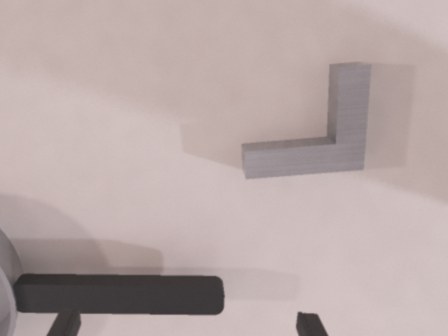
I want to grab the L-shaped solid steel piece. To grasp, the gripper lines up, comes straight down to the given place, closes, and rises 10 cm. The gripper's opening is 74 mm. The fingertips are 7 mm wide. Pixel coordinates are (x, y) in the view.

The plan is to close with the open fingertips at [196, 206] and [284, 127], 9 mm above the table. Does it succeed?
No.
